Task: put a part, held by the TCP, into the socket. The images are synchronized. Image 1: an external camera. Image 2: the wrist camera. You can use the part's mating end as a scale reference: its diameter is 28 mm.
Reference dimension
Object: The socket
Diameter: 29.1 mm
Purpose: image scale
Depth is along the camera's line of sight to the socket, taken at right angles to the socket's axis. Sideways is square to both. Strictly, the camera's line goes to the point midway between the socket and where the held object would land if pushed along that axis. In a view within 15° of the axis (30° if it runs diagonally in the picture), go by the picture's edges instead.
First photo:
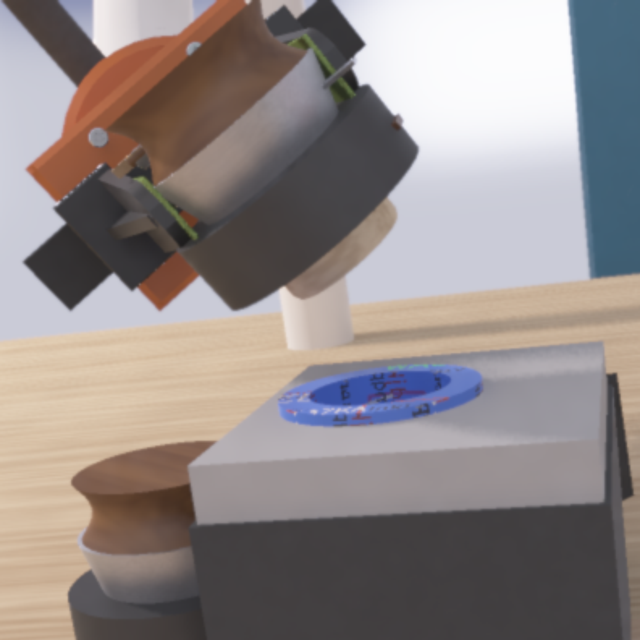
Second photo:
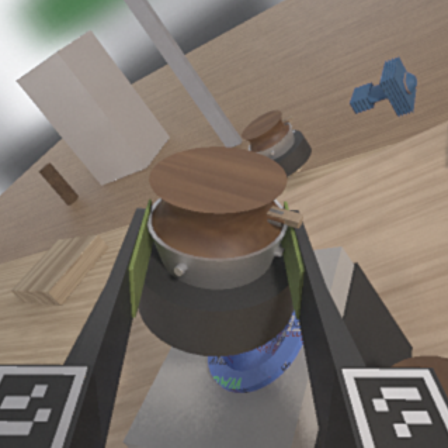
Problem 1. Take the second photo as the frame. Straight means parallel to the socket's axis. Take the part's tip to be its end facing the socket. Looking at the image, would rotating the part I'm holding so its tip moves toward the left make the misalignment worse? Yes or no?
Yes
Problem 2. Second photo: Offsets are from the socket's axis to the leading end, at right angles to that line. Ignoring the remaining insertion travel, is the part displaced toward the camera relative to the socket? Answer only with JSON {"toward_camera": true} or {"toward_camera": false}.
{"toward_camera": true}
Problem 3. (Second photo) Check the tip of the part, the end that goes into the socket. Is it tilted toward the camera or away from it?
Away from it
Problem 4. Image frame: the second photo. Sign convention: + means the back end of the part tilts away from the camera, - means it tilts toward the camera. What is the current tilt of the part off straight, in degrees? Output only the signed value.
-17
